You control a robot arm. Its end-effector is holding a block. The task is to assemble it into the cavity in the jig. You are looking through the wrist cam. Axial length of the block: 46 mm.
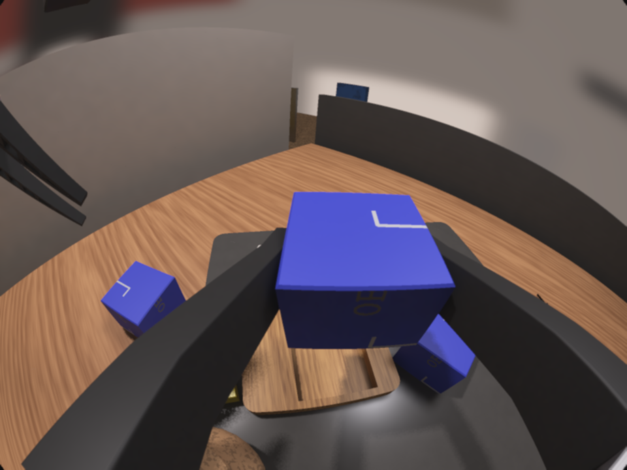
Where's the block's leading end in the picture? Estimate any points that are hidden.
(350, 298)

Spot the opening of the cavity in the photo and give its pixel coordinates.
(331, 360)

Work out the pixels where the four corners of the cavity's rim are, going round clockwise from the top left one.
(288, 331), (357, 323), (377, 387), (298, 401)

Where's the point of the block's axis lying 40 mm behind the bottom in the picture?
(360, 240)

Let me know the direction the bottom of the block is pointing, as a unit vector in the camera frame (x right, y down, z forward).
[0.00, 0.78, 0.63]

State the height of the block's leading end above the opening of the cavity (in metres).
0.0919 m

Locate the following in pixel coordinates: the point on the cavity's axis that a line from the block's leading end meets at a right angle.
(354, 293)

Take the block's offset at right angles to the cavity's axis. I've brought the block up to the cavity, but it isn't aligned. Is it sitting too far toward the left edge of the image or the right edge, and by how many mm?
The left edge, 1.3 mm

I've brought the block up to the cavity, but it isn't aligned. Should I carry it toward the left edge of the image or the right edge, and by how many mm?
The right edge, 1.3 mm

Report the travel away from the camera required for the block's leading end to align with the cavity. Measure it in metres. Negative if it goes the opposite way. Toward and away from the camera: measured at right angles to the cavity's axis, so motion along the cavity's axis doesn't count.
0.0036

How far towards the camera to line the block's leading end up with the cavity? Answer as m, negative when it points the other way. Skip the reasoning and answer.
-0.0036

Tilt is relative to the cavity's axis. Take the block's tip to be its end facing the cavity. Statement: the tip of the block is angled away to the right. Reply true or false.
true

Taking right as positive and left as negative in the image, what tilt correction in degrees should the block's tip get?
-4°

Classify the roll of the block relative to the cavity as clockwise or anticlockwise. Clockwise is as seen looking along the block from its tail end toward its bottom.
clockwise

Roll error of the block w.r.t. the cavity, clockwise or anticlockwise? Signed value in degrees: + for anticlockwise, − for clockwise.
-11

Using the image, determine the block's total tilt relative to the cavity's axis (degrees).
5°
